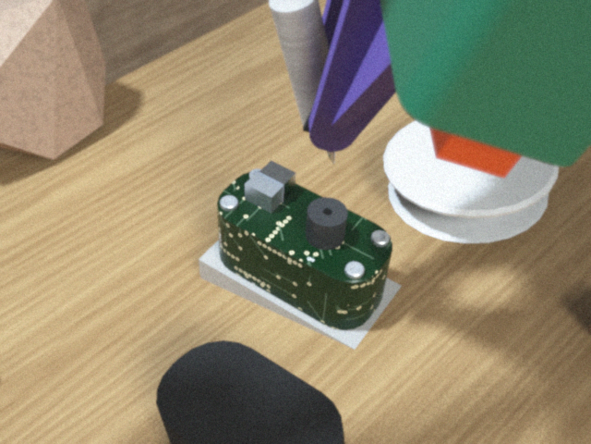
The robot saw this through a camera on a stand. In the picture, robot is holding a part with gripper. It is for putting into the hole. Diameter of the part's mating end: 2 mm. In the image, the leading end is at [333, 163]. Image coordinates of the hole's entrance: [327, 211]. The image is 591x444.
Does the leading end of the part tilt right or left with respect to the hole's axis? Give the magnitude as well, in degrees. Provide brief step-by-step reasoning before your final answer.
Leading end at [333, 163]
30 mm back along its center line: [310, 70]
If it were straight, that would be at [344, 68]
The difference has a component of 33.1 px left
At about 4.29 px/mm, that's 33.1 / 4.29 = 7.7 mm
Its tail end leans asin(7.7 / 30) = 15° that way, so its leading end points right
=> 15° right
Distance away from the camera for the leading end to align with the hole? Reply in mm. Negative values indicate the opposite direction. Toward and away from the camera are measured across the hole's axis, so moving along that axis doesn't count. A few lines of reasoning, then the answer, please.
Leading end at [333, 163], hole at [327, 211]
Gap along the axis ≈ 24.2 mm
Pushed straight in, it lands at [326, 225]
Its miss has a component of 14.1 px toward the camera
Scale that way ≈ 2.52 px/mm
Offset = 14.1 / 2.52 = 5.6 mm
=> 5.6
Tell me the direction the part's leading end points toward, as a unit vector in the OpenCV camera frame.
[0.22, 0.66, 0.72]
